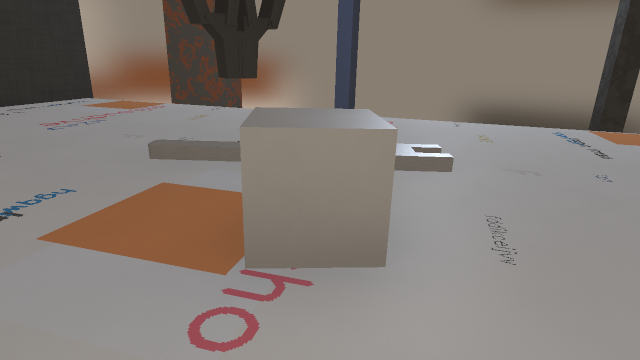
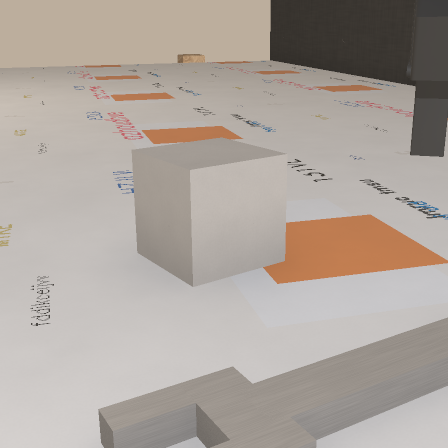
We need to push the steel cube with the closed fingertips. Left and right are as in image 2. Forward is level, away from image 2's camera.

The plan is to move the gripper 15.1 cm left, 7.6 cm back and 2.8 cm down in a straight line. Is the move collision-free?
Yes.
